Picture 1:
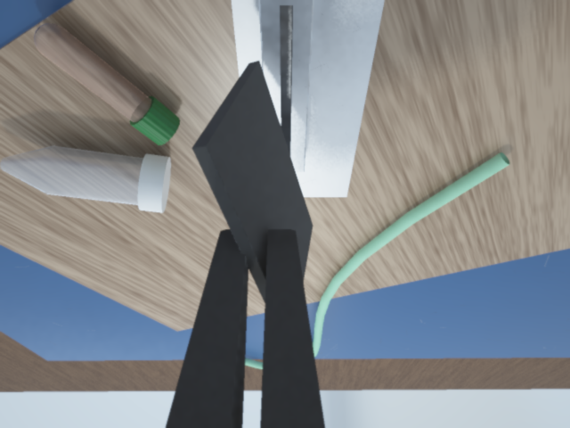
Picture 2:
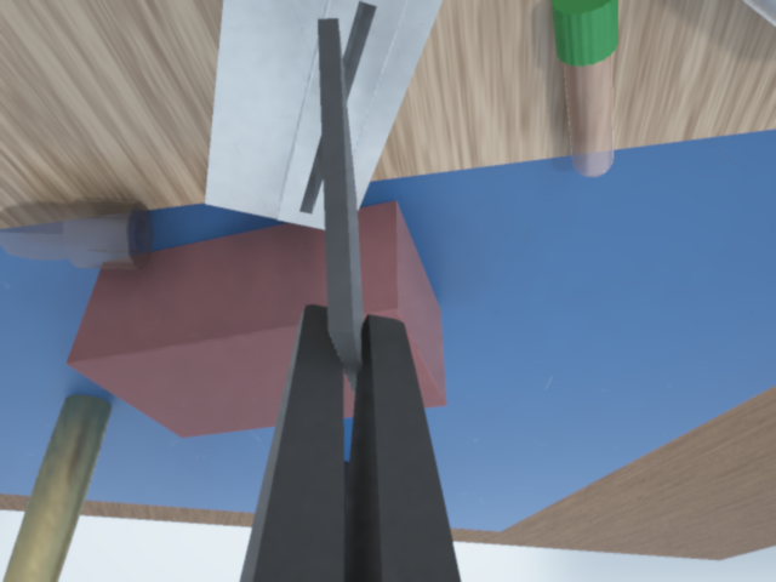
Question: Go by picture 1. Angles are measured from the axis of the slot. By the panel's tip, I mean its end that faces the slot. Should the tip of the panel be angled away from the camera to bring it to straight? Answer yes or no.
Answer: no
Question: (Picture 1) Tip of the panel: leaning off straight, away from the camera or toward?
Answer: Away
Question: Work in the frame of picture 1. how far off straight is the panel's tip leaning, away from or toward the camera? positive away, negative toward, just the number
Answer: +16.3°
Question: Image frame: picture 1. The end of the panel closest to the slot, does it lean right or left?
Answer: It leans right.
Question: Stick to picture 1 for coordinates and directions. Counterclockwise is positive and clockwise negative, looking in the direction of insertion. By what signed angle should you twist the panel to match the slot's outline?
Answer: -18.1°
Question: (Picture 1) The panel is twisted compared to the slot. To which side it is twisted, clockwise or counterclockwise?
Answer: Counterclockwise
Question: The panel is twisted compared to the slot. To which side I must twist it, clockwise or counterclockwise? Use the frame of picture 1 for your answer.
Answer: Clockwise
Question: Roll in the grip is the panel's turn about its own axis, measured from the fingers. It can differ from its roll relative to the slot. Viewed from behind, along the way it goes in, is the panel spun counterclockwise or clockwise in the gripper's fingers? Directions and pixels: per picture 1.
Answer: counterclockwise
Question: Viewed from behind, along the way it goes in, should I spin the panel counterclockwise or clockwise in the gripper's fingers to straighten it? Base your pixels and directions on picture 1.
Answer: clockwise
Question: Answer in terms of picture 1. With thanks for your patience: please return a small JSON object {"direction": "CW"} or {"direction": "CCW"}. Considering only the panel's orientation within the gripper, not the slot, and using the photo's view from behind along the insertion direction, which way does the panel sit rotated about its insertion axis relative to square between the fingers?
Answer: {"direction": "CCW"}
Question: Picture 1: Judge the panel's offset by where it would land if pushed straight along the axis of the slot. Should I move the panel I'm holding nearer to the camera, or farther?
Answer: I should move it nearer.
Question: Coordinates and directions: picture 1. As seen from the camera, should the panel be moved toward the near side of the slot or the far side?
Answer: near
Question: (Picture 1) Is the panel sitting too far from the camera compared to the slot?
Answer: Yes
